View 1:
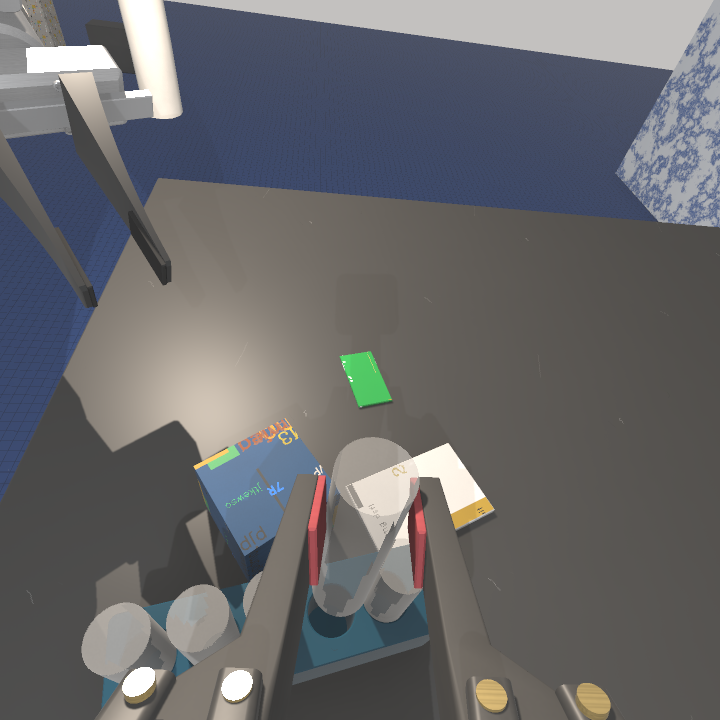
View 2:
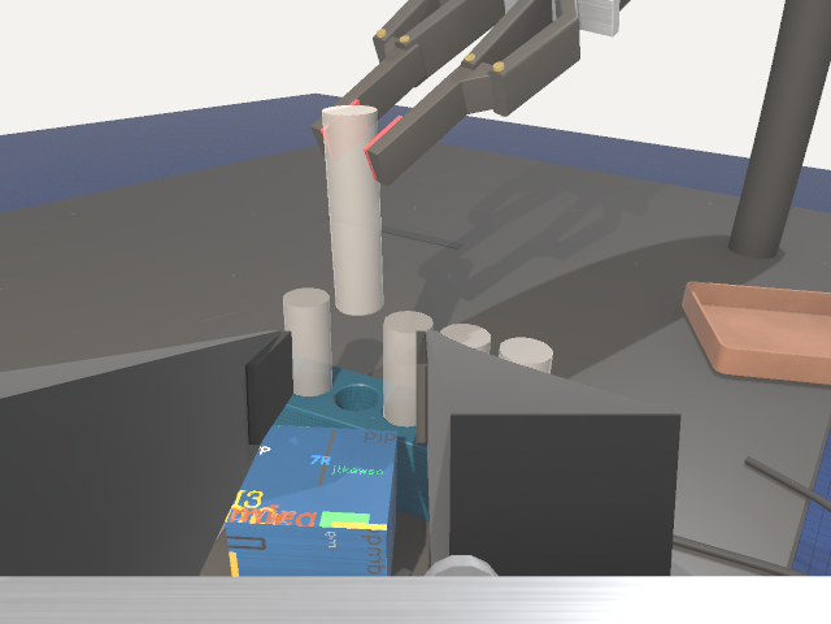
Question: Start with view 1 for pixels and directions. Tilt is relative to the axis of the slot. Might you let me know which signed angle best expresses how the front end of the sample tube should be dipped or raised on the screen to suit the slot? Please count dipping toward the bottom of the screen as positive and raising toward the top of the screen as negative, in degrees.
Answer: -2°
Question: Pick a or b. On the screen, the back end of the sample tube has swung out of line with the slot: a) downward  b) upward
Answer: b
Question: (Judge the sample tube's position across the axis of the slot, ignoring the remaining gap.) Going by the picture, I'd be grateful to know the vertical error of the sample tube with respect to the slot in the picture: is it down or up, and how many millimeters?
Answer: Down, 2.2 mm
